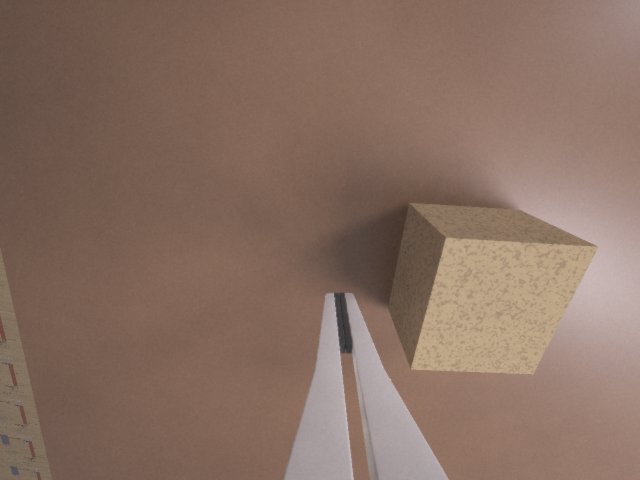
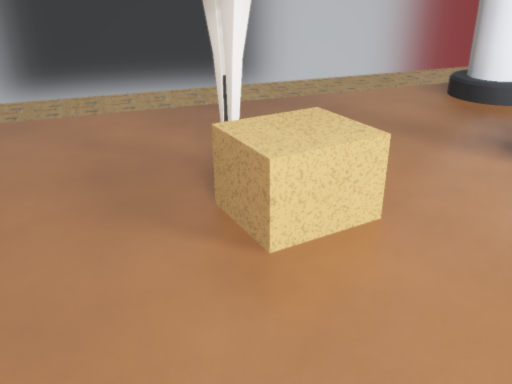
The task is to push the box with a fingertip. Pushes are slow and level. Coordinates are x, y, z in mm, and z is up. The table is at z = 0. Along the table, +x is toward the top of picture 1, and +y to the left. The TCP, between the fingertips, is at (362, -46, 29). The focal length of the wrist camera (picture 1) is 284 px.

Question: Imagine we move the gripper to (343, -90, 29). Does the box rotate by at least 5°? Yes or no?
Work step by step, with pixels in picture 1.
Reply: The push goes from (339, 296) to (423, 328).
In picture 1, it goes mostly right.
The center of mass is at (468, 284). Projected to the push's height, it's at (474, 292).
The push's line passes below the center of mass.
Pushing right, below the center of mass, turns it counterclockwise.
Answer: Yes
